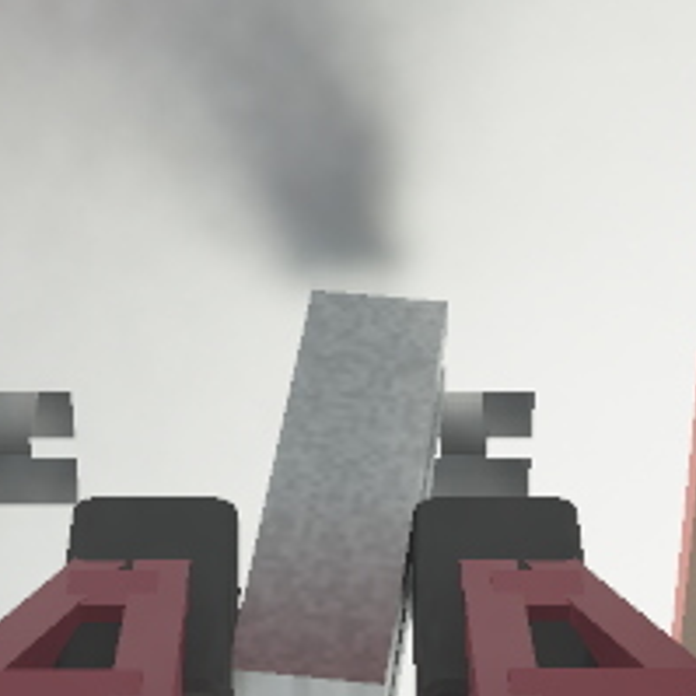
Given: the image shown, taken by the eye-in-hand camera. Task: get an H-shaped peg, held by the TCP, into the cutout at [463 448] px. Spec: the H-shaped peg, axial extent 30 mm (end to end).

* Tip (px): (379, 346)
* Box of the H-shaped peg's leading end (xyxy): [311, 291, 447, 398]
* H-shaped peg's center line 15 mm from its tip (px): (345, 522)
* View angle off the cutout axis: 34.3°
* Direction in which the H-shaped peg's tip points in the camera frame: [0.14, -0.71, 0.69]
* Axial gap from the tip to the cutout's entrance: 6.2 mm
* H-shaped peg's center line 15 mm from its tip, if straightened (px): (384, 486)

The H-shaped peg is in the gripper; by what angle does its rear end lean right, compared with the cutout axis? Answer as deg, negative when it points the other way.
-9.1

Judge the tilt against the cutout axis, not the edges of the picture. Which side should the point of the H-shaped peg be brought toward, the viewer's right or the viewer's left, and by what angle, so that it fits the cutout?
The viewer's left, 9.1°

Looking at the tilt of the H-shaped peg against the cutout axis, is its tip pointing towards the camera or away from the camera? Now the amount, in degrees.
10.4° towards

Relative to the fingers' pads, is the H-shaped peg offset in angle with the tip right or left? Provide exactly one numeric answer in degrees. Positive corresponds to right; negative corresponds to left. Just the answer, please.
8.3

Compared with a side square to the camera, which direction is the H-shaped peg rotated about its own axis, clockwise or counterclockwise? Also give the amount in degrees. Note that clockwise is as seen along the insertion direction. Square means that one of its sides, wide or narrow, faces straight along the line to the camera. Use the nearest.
7.8° counterclockwise

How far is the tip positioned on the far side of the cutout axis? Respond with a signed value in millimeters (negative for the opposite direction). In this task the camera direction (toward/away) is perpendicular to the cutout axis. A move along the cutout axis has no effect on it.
-12.3

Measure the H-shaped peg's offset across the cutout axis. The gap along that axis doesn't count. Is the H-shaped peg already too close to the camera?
Yes

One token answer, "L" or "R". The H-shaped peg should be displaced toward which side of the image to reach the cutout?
R
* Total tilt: 13.8°
